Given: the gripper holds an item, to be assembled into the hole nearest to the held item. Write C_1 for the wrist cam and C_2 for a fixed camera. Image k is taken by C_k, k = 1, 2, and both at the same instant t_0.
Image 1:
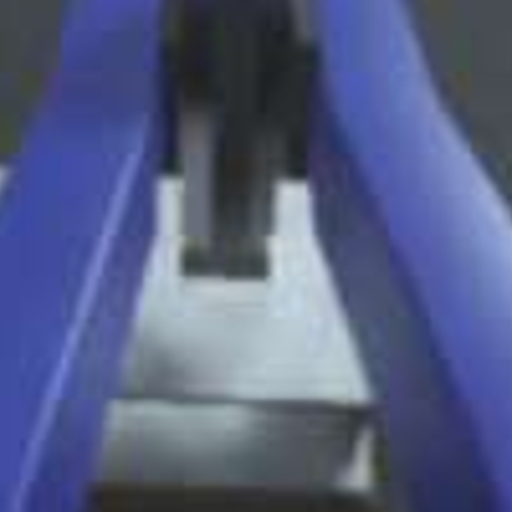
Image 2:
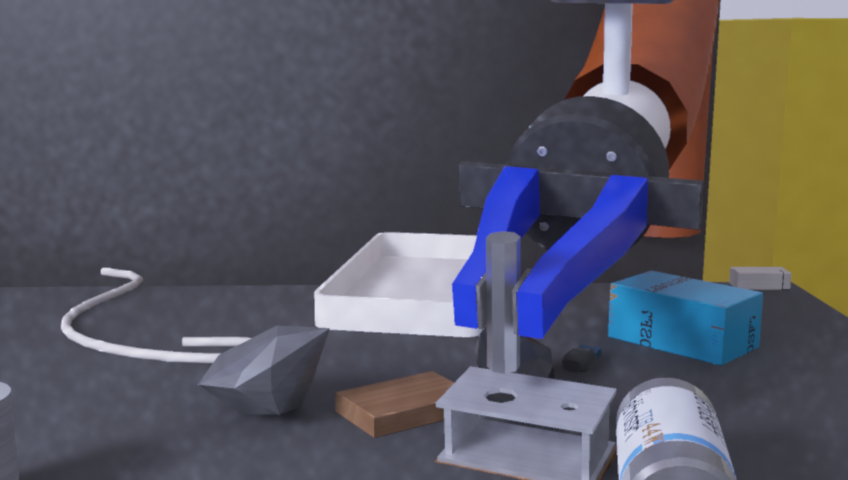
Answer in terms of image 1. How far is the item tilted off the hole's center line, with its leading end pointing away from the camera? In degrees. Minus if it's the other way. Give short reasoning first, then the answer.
Leading end at (227, 220)
30 mm back along its center line: (233, 46)
If it were straight, that would be at (242, 59)
The difference has a component of 12.7 px further from the camera
At about 5.87 px/mm, that's 12.7 / 5.87 = 2.2 mm
Its tail end leans asin(2.2 / 30) = 4° that way, so its leading end points nearer to the camera
So: -4

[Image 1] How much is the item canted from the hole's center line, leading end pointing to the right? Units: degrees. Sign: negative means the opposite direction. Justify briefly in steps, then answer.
Leading end at (227, 220)
30 mm back along its center line: (233, 46)
If it were straight, that would be at (242, 59)
The difference has a component of 10.5 px to the left
At about 8.47 px/mm, that's 10.5 / 8.47 = 1.2 mm
Its tail end leans asin(1.2 / 30) = 2° that way, so its leading end points to the right
So: 2
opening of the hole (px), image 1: (226, 263)
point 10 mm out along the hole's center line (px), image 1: (230, 218)
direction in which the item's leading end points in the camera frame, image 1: [0.01, 0.82, 0.57]
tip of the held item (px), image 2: (503, 365)
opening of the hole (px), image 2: (500, 395)
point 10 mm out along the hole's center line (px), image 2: (500, 373)
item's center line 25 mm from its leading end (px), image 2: (503, 310)
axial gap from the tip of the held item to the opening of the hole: 12.3 mm
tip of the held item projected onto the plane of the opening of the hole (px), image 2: (503, 393)
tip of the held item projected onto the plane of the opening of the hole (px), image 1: (222, 276)

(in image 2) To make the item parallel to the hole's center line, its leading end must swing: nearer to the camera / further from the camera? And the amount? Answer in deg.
5° nearer

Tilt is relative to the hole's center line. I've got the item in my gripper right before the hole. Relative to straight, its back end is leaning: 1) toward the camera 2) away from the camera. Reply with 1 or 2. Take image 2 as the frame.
1

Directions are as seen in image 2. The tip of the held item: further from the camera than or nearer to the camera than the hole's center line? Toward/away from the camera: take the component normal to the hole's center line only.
further

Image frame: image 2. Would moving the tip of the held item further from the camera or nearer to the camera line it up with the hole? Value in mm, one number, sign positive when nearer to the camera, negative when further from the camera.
2.0
